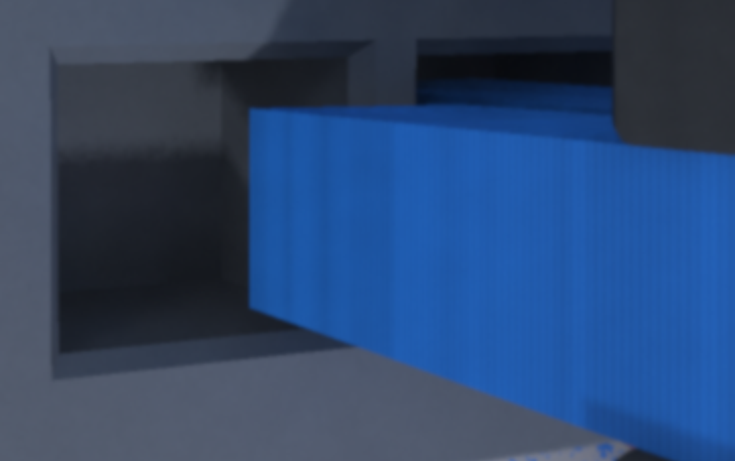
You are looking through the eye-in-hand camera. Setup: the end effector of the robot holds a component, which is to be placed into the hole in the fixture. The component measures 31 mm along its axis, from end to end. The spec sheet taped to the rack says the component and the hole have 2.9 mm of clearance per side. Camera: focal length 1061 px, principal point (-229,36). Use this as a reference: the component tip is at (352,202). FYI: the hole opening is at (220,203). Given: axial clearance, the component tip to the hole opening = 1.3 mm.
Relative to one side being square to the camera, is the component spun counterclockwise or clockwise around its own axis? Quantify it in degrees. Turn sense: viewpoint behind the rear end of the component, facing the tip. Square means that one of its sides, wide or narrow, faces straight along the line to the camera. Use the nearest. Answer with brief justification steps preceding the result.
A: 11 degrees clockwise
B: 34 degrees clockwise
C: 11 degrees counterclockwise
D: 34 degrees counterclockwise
Across its tip, its midline runs from (352,298) to (352,106)
Square to the camera, that would run from (337,297) to (368,107)
So it's rolled about 11° counterclockwise
=> C
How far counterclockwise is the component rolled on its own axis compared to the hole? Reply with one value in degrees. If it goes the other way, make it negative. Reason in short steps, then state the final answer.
Across its tip, its midline runs from (352,298) to (352,106)
Matched to the hole, that would run from (354,298) to (351,106)
So it's rolled about 1° clockwise
=> -1
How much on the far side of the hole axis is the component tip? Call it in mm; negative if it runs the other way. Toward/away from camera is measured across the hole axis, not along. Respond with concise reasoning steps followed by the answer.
Tip at (352,202), hole at (220,203)
Gap along the axis ≈ 1.3 mm
Pushed straight in, it lands at (338,199)
Its miss has a component of 113.8 px away from the camera
Scale that way ≈ 12.58 px/mm
Offset = 113.8 / 12.58 = 9.0 mm
=> 9.0
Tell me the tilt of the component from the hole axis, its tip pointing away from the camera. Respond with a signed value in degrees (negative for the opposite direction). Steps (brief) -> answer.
Tip at (352,202)
20 mm back along its center line: (674,264)
If it were straight, that would be at (676,273)
The difference has a component of 3.8 px toward the camera
At about 15.36 px/mm, that's 3.8 / 15.36 = 0.2 mm
Its rear end leans asin(0.2 / 20) = 1° that way, so its tip points away from the camera
=> 1
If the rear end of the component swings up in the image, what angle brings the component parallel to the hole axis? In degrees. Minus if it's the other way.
-1
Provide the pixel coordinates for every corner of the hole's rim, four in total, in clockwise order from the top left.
(67,65), (362,57), (361,329), (68,360)
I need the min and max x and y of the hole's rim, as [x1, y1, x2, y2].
[67, 57, 362, 360]
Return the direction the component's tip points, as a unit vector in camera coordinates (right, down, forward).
[-0.25, 0.00, 0.97]
